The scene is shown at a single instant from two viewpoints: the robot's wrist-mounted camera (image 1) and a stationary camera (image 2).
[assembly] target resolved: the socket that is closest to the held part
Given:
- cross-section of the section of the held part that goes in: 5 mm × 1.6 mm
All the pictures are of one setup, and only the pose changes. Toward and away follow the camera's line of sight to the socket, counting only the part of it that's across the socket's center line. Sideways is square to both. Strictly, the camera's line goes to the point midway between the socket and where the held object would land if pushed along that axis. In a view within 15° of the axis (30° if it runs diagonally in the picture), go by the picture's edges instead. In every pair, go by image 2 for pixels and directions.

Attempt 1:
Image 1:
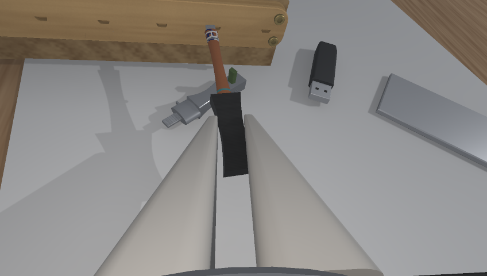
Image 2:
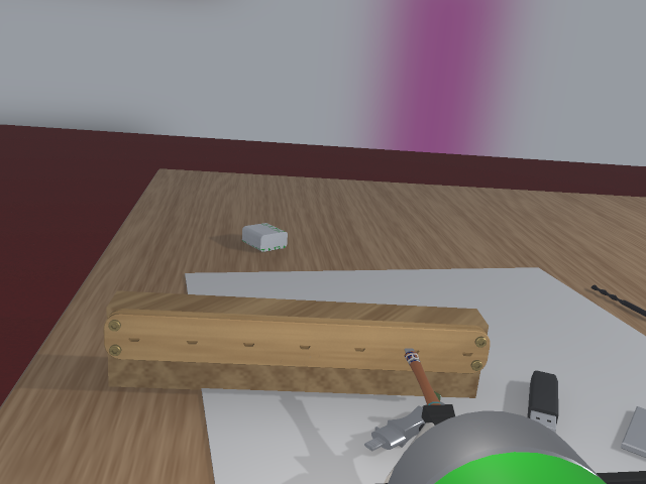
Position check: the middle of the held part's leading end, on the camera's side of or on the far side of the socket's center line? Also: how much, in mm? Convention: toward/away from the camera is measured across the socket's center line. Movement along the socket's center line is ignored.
Camera's side, 2.8 mm
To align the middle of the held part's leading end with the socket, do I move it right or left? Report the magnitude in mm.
Right, 2.1 mm
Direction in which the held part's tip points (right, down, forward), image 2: [-0.16, -0.43, 0.89]

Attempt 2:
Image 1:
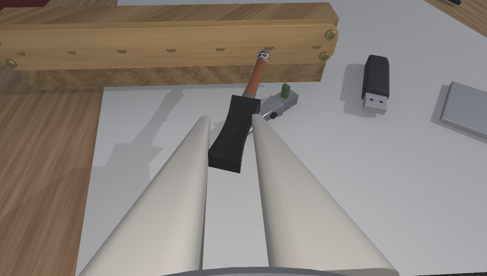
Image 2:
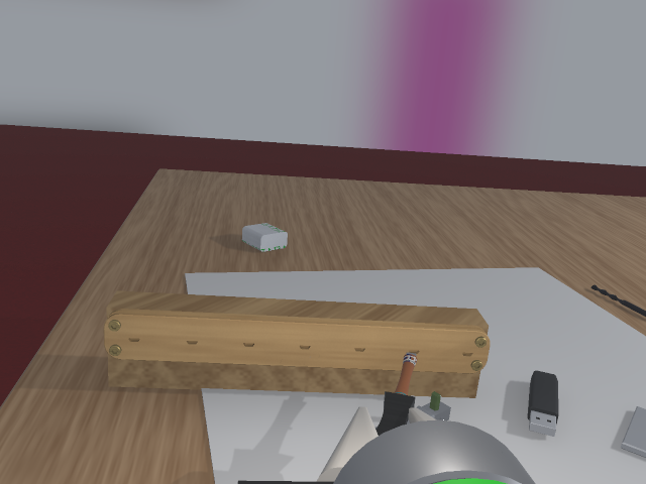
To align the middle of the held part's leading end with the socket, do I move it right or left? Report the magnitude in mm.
Right, 1.6 mm
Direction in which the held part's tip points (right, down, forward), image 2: [0.24, -0.27, 0.93]

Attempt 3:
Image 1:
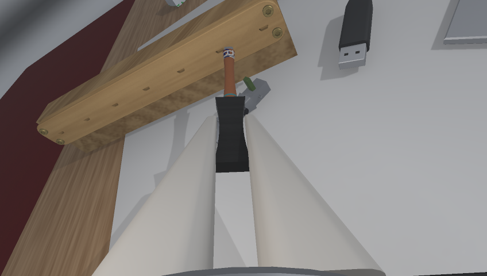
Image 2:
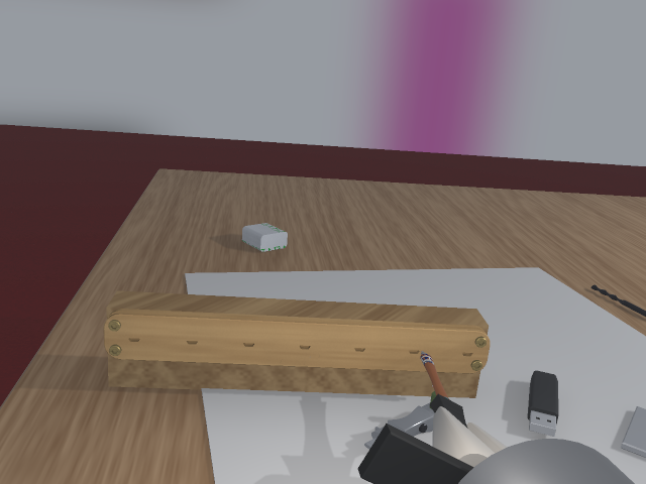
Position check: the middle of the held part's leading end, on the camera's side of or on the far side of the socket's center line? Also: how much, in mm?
Far side, 2.9 mm
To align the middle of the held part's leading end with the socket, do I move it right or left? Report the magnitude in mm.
Left, 4.5 mm
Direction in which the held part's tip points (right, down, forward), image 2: [-0.06, -0.32, 0.94]

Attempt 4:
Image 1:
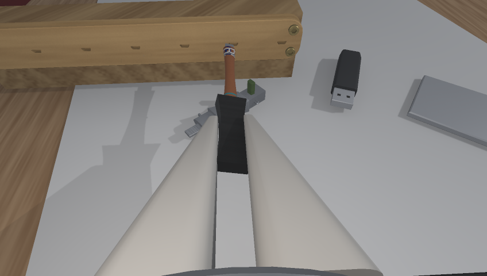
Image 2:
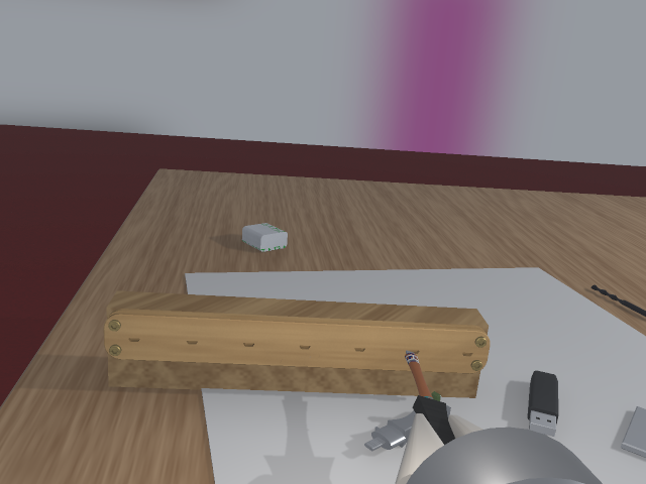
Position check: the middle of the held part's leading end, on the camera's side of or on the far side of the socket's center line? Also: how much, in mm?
Camera's side, 1.2 mm
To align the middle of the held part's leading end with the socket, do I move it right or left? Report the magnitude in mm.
Right, 2.2 mm
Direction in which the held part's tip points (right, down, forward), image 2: [-0.06, -0.33, 0.94]
